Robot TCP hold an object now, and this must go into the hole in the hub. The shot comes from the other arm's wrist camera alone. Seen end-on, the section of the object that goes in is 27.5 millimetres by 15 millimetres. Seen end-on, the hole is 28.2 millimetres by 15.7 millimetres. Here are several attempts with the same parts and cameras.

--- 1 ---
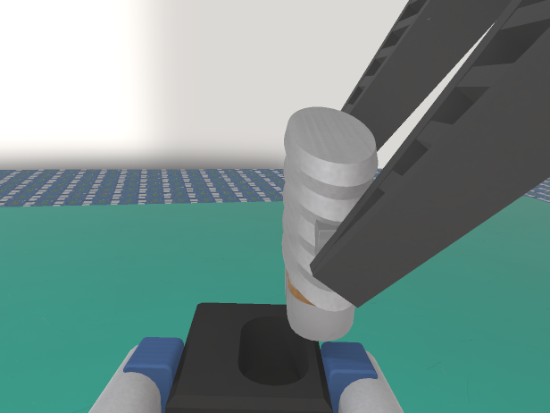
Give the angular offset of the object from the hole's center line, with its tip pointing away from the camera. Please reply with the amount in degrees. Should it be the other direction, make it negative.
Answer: 10

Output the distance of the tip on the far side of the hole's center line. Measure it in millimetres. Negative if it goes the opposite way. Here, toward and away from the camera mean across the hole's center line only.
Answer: 8

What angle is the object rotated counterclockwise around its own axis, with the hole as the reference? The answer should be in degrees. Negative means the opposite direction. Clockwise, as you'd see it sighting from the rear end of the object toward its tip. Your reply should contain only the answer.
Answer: 1

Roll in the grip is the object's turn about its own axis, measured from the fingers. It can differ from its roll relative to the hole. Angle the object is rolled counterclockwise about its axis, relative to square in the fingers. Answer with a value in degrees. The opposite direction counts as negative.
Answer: 0

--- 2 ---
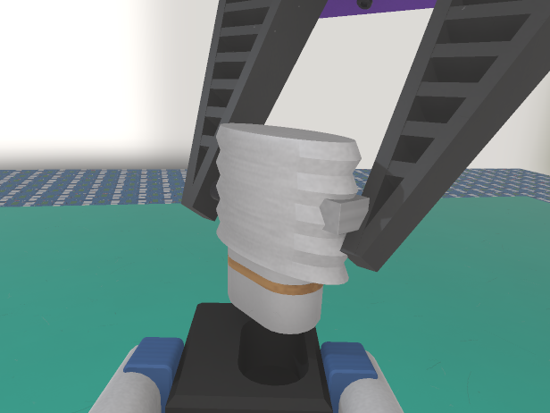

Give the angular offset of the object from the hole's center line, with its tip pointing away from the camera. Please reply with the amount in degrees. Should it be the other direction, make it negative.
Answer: 0

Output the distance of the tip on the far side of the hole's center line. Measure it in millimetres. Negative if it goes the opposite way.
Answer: 8

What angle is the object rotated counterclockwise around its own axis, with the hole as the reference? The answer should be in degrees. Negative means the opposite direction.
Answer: 38

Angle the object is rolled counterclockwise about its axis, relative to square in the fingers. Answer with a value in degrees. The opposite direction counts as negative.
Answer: -11

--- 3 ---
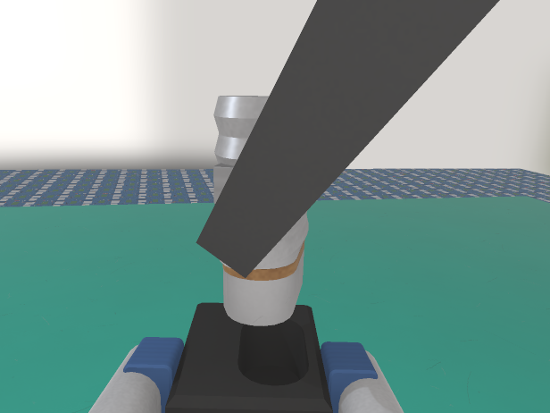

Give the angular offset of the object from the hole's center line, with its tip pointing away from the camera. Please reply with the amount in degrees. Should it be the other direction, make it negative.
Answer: -1

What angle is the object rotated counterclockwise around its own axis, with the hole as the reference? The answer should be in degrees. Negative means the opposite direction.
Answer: -12

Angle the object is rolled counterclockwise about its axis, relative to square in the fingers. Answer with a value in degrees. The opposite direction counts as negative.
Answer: 0

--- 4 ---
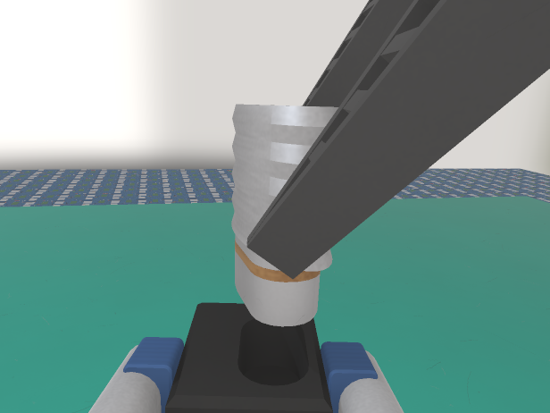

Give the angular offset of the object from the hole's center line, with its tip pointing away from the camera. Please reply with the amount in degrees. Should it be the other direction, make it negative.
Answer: -2

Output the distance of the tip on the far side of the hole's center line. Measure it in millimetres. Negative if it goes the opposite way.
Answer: 2

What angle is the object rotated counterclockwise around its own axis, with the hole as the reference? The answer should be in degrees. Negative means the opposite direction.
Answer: 17

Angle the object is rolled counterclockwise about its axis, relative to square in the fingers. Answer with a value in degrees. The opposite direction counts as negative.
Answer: 17

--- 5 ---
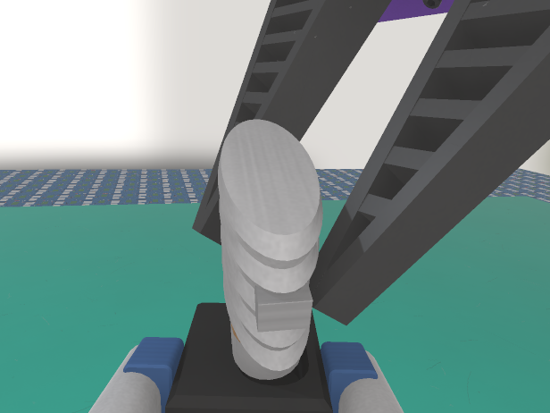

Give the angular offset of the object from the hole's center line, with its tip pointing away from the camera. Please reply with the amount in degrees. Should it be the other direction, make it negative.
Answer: 18

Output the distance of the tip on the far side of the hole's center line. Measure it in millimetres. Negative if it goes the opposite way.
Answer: 0

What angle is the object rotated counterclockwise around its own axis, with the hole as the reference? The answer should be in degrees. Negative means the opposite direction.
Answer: 8

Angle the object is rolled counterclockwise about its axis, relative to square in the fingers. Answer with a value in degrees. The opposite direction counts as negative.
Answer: -27

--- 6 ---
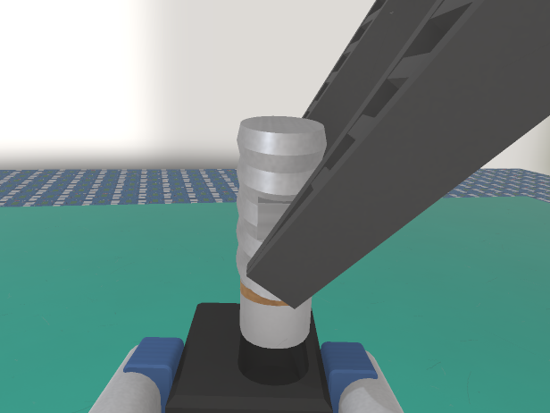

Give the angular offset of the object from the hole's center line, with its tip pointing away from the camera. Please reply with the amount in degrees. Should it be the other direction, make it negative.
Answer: 0

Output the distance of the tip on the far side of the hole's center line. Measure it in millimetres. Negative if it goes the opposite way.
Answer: 0

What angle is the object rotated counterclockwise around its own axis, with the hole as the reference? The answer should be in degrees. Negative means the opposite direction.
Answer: 0

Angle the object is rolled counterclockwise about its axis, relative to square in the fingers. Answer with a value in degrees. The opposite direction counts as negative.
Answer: 0
